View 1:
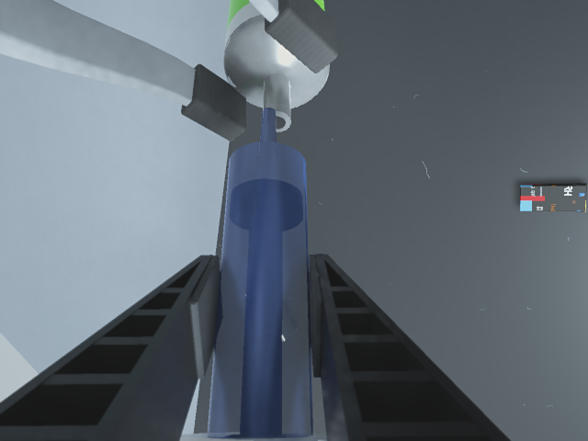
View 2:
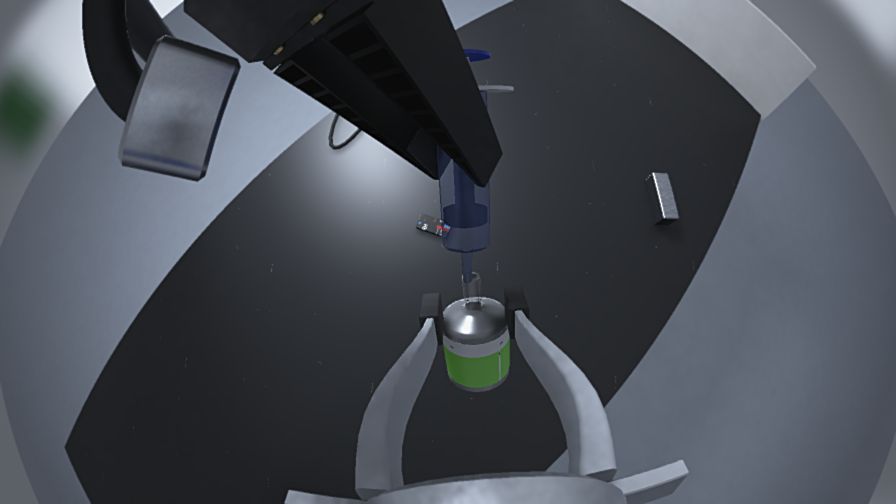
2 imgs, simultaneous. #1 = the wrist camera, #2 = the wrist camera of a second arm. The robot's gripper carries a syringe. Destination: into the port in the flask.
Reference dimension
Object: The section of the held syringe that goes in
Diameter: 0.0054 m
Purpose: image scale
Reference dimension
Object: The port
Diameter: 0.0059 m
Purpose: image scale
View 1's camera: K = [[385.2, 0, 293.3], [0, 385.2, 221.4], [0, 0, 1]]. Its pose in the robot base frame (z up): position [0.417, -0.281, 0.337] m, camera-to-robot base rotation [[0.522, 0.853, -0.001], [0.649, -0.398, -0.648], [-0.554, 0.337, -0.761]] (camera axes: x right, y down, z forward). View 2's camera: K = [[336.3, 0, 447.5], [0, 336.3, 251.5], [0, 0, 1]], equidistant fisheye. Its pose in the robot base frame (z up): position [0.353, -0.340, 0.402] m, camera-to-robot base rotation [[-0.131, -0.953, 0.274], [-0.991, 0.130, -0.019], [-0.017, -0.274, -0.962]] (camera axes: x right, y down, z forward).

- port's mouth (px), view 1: (276, 122)
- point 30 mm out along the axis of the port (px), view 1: (276, 198)
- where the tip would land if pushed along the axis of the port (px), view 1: (268, 111)

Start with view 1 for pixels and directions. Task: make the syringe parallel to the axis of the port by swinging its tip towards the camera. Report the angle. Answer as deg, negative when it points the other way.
-4

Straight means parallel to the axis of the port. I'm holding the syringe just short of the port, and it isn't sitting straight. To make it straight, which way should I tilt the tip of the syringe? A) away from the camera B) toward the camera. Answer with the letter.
A

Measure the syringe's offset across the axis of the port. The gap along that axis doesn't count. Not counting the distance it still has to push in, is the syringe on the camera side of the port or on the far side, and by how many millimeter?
On the camera side, 4.8 mm.

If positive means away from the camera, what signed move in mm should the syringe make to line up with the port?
+4.8 mm
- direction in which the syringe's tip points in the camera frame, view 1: [-0.01, -0.89, 0.45]
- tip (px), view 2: (467, 281)
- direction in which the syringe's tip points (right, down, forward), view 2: [0.05, 0.91, 0.40]
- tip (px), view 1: (268, 112)
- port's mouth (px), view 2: (470, 276)
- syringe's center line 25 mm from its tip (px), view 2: (466, 234)
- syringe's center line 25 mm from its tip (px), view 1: (267, 178)
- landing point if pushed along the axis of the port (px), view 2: (467, 281)
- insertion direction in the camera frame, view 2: [0.11, 0.89, 0.44]

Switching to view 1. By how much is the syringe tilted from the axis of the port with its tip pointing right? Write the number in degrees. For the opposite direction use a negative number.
0

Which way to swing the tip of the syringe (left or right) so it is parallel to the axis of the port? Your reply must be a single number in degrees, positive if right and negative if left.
0

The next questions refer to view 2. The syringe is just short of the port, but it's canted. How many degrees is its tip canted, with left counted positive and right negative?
+3°

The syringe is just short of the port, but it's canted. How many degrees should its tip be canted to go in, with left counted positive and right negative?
-3°
